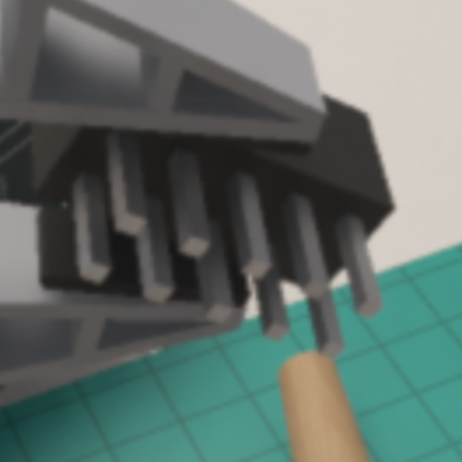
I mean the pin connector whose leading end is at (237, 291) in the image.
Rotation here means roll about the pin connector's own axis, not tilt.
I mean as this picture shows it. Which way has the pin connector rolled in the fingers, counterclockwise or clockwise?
clockwise
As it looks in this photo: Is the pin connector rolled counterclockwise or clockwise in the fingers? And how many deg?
clockwise, 17 degrees
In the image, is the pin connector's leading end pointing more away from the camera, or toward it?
toward
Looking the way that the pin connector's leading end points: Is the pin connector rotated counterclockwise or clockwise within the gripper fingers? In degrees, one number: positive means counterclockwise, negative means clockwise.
+17
